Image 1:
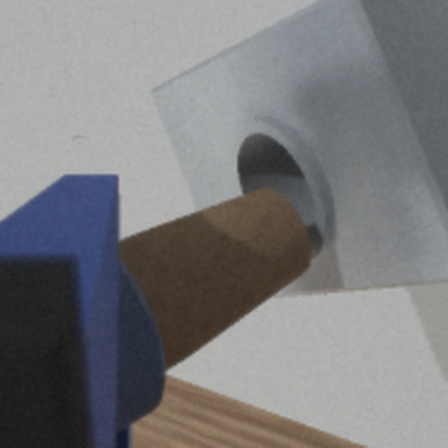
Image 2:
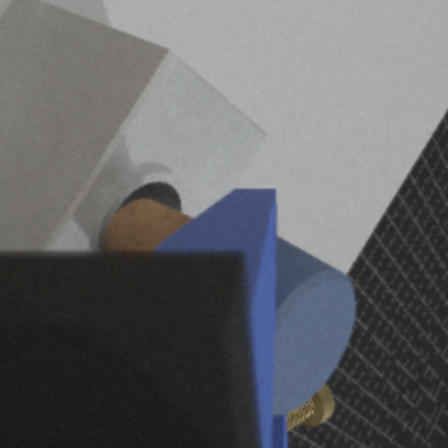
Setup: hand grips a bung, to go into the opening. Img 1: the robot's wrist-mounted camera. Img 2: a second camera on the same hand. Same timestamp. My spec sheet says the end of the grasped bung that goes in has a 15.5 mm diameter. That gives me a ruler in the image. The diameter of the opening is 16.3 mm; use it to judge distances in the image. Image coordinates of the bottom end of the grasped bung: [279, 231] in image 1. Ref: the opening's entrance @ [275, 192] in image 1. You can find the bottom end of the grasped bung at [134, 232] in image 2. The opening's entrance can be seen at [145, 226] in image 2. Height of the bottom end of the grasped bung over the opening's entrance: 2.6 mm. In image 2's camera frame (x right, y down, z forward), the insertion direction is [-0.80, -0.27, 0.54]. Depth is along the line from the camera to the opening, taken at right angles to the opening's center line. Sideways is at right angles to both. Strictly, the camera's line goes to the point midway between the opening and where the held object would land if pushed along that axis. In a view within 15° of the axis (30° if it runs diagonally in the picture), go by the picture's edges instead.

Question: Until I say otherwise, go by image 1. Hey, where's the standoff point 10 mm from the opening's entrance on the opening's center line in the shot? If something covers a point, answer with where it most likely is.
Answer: [212, 221]

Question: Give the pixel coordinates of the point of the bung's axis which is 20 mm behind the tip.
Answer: [150, 300]

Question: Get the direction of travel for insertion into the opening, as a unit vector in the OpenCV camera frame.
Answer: [0.81, -0.28, 0.52]

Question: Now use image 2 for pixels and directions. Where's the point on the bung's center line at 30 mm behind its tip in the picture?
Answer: [262, 315]

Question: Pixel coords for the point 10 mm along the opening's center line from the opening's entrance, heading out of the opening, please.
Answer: [185, 248]

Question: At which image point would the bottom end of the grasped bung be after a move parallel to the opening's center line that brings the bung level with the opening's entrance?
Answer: [124, 226]

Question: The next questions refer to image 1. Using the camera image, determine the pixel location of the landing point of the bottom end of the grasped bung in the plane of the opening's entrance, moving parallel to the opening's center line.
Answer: [294, 224]

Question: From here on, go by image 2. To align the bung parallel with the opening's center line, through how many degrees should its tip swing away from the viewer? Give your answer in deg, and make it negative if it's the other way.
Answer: -1

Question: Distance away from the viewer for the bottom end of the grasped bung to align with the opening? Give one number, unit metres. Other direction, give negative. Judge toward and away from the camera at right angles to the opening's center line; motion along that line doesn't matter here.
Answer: 0.0045

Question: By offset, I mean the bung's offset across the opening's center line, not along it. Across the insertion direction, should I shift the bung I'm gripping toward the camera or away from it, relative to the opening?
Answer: I should shift it away from the camera.

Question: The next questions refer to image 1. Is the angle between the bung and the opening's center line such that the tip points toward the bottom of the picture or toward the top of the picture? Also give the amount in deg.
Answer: up, 2 degrees

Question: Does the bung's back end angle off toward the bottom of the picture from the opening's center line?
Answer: yes

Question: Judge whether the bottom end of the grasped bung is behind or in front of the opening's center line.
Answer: in front

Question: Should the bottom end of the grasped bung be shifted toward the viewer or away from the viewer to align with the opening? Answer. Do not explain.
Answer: away
